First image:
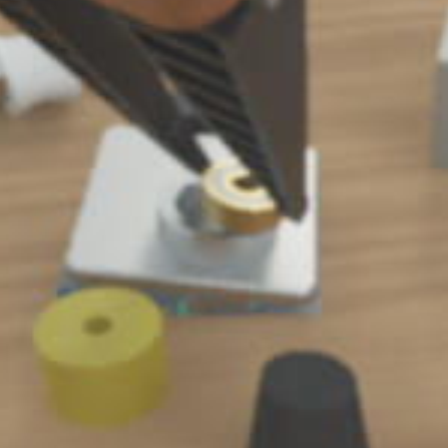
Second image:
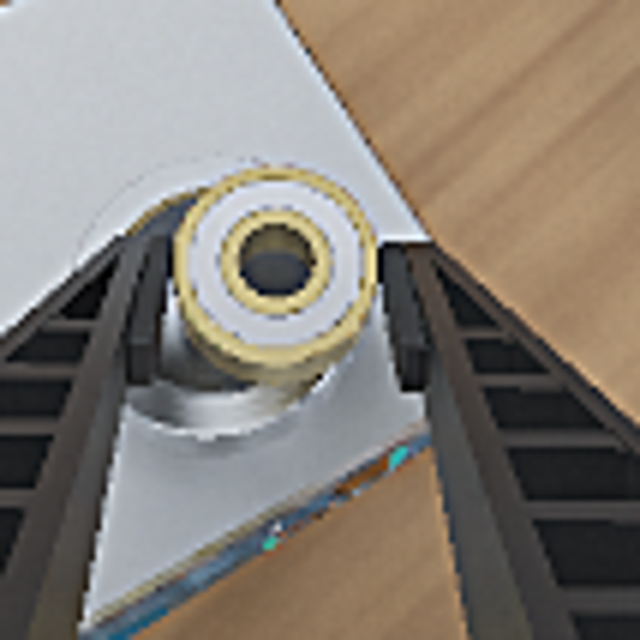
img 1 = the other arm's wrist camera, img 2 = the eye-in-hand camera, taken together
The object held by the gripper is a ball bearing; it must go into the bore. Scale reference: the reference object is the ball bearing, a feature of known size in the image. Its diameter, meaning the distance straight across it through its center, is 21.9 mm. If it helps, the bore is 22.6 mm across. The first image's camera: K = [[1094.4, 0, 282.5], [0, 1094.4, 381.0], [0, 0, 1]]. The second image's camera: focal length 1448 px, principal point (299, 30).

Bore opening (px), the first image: (219, 203)
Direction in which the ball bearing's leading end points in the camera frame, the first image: [-0.15, 0.73, 0.67]
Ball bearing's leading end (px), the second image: (275, 285)
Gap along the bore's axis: 0.001 m
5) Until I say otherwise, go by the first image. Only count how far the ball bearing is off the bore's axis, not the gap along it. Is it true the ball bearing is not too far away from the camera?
Yes
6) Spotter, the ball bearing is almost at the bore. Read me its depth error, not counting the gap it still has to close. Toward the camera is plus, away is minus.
+4 mm
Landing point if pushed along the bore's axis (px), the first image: (242, 213)
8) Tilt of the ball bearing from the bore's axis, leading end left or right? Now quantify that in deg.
Left, 3 degrees
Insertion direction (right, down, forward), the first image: [-0.11, 0.75, 0.66]
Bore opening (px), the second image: (212, 288)
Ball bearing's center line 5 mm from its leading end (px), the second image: (275, 269)
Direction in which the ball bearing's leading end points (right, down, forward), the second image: [-0.03, 0.49, 0.87]
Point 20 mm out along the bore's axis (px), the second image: (198, 218)
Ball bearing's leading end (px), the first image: (242, 209)
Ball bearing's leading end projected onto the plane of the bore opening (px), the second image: (275, 289)
